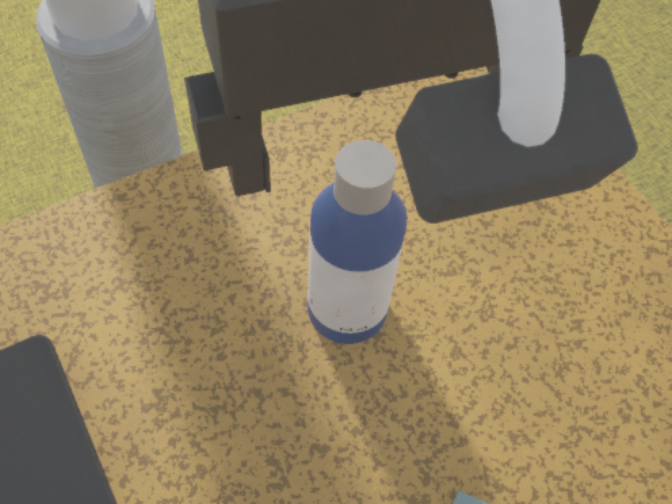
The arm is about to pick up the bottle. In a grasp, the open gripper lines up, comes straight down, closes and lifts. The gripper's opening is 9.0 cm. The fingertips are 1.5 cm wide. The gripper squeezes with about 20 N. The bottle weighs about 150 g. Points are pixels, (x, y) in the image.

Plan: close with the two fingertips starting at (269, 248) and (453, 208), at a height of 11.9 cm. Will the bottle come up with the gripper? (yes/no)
no
